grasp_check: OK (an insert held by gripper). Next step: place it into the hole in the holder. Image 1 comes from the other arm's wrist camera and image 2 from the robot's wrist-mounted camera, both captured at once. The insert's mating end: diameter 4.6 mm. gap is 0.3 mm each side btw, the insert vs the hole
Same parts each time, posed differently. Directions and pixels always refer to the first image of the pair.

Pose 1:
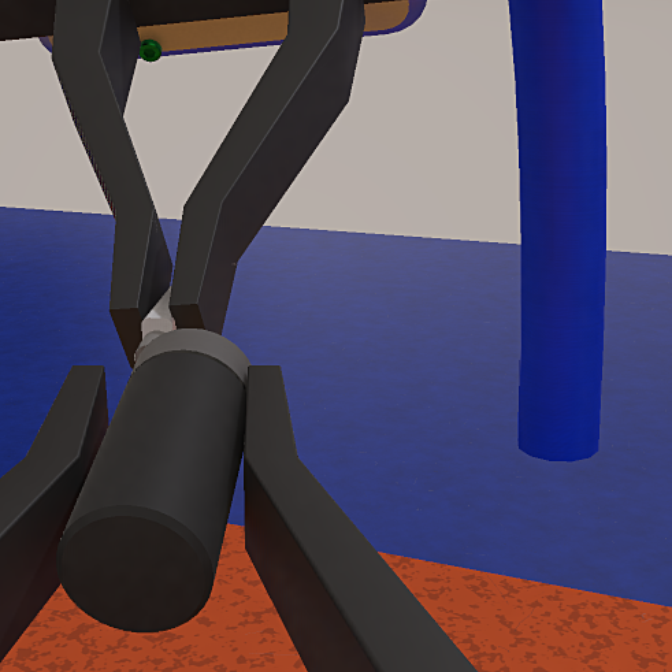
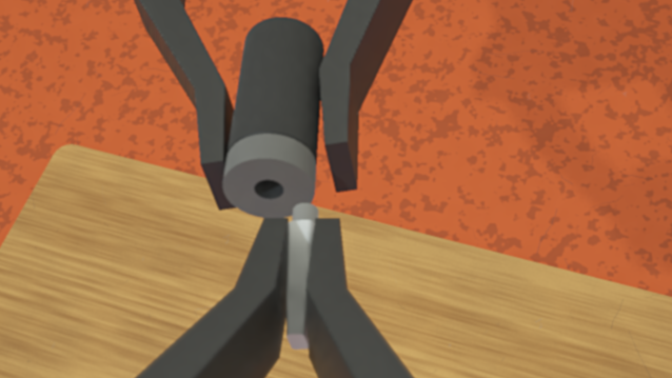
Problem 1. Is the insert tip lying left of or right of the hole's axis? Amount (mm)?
7 mm left

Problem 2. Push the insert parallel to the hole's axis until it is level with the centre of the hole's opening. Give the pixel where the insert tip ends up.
[142, 379]

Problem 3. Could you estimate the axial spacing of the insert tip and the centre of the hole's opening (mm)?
6

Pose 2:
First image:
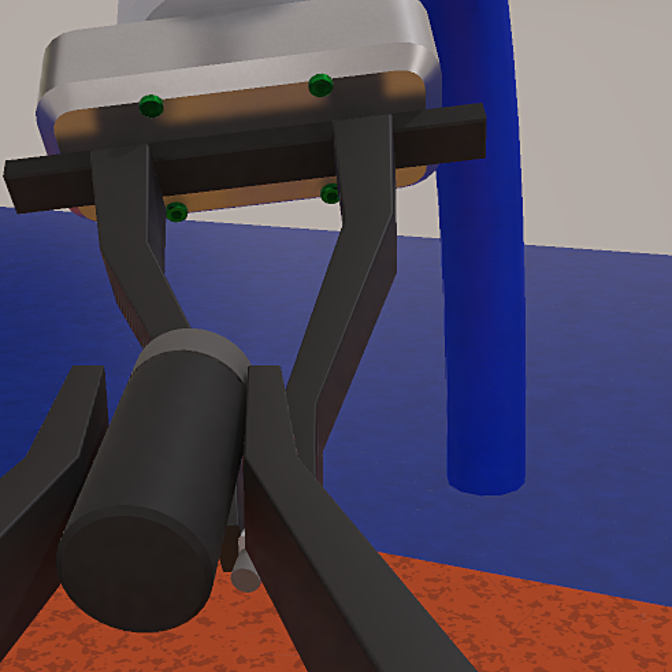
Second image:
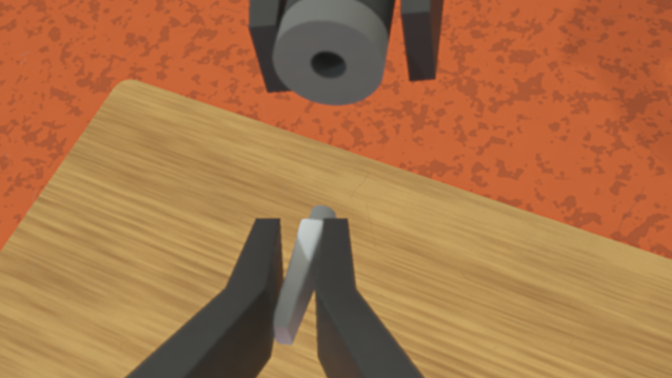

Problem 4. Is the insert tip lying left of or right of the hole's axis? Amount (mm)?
14 mm right

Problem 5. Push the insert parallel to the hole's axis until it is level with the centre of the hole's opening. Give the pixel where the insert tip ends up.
[244, 584]

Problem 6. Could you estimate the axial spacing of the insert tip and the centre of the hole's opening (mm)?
1

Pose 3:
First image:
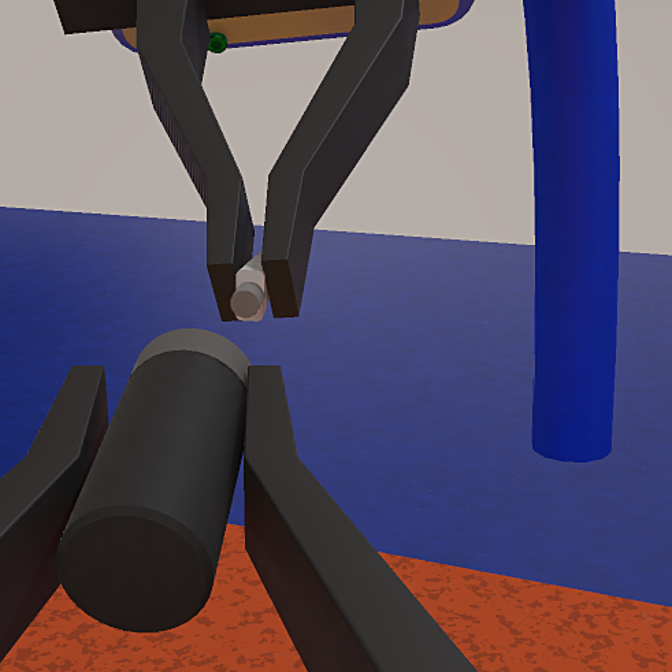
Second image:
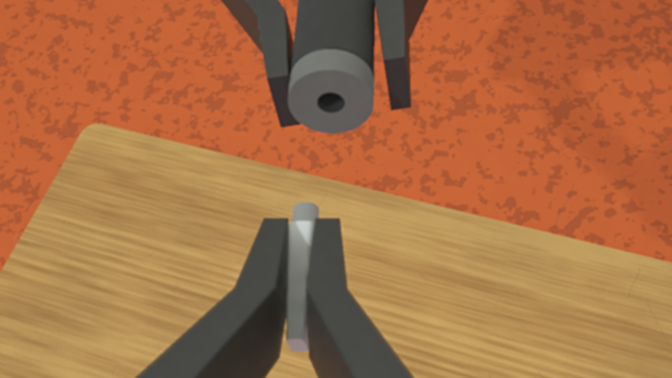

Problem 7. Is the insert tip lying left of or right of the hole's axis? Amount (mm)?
4 mm right

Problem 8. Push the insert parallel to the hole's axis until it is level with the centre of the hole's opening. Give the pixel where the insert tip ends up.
[220, 389]

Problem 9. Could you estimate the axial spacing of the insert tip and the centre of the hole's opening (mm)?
26
